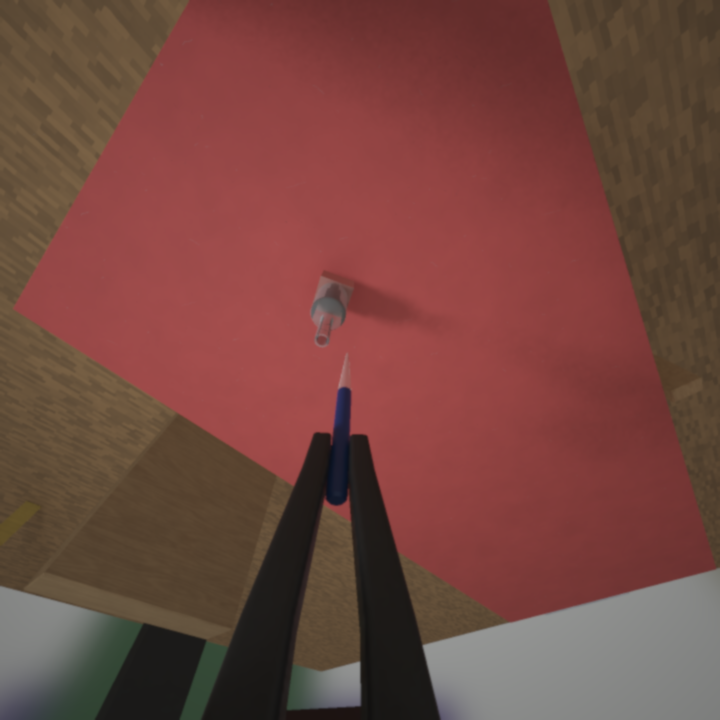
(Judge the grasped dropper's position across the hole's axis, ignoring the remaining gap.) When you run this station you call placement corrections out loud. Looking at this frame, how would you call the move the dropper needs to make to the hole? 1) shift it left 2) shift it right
1
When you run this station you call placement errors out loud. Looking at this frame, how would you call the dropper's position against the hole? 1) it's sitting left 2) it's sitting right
2
